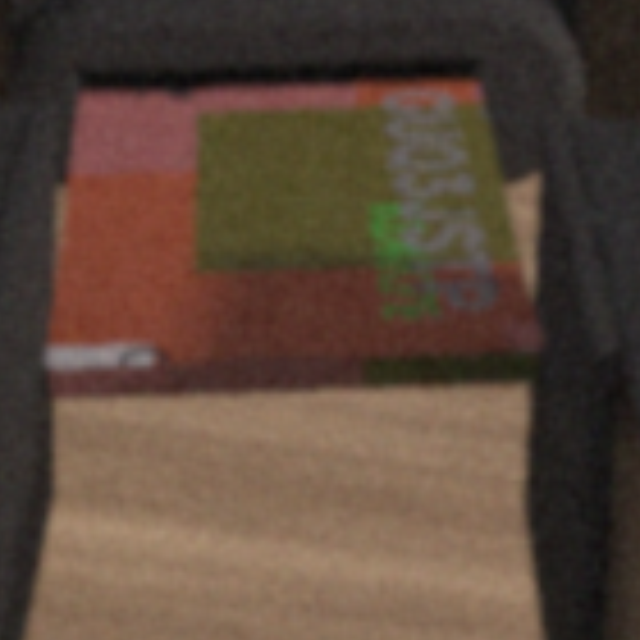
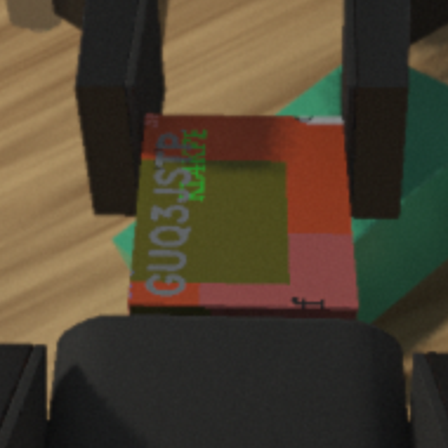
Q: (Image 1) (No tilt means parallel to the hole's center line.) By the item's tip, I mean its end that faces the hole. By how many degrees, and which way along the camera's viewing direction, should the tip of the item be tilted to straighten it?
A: 8° away from the camera
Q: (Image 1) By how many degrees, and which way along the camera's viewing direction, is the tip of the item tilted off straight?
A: 8° toward the camera
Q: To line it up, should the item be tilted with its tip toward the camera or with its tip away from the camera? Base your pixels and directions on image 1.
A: Tilt it 8° with its tip away from the camera.
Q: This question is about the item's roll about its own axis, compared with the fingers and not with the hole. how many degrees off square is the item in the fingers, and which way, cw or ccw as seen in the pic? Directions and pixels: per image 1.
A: 3° ccw
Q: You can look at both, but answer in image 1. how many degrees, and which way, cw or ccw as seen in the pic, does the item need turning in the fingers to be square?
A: 3° cw
